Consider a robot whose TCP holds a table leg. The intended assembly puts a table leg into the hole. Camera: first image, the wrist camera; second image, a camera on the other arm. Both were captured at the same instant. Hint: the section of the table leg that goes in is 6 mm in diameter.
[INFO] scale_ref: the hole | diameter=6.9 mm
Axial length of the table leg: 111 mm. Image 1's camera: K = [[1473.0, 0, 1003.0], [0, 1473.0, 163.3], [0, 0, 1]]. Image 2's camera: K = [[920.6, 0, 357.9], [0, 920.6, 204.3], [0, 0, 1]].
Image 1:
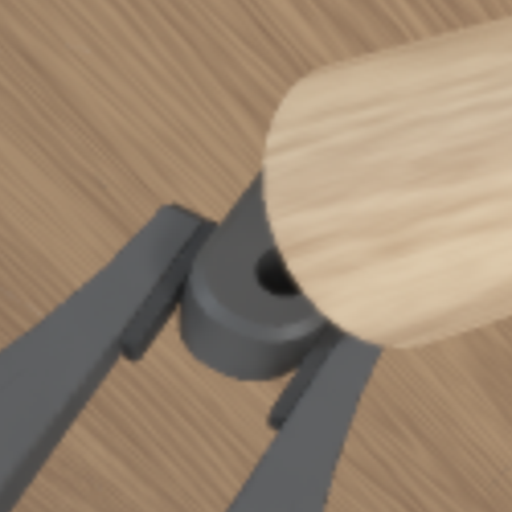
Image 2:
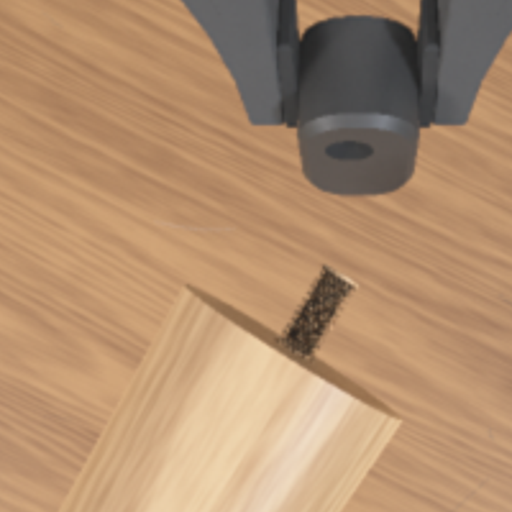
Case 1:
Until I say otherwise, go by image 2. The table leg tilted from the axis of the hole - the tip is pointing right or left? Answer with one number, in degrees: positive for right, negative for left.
31.4

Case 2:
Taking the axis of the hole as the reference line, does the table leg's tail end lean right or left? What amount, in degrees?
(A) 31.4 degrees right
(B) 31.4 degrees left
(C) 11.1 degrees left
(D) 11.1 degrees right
B

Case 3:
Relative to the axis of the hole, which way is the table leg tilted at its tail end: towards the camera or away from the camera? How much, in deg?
away, 13.0 degrees

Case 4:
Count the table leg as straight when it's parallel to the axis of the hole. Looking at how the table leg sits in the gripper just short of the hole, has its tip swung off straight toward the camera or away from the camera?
Its tip has swung 13.0° toward the camera.

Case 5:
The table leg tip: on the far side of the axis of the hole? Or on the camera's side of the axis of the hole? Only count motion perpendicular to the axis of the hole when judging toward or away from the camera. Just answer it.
camera's side

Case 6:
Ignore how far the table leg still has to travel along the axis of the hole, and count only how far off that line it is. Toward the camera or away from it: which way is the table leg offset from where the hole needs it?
Toward

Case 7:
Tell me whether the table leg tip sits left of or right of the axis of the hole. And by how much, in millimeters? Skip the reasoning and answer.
left, 1 mm

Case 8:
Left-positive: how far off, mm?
1 mm
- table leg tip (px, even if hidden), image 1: (310, 226)
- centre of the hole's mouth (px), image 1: (285, 271)
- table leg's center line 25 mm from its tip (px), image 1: (481, 174)
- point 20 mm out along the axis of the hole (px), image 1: (314, 202)
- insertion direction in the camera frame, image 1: [-0.52, 0.44, 0.73]
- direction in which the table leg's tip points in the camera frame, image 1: [-0.91, 0.24, 0.35]
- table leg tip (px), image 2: (341, 274)
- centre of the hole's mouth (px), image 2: (349, 151)
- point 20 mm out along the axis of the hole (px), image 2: (348, 291)
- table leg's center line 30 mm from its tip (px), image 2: (216, 476)
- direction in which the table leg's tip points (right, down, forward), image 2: [0.52, -0.84, 0.11]
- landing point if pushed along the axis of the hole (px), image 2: (341, 145)
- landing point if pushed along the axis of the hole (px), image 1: (284, 287)
